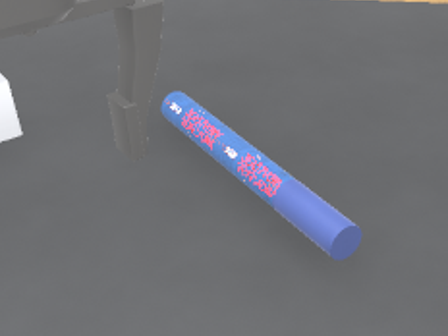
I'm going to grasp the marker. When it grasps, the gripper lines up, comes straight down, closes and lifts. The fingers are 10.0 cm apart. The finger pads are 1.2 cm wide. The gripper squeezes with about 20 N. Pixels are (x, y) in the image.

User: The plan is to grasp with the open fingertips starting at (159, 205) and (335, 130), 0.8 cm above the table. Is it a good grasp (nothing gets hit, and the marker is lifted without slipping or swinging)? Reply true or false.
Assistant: true
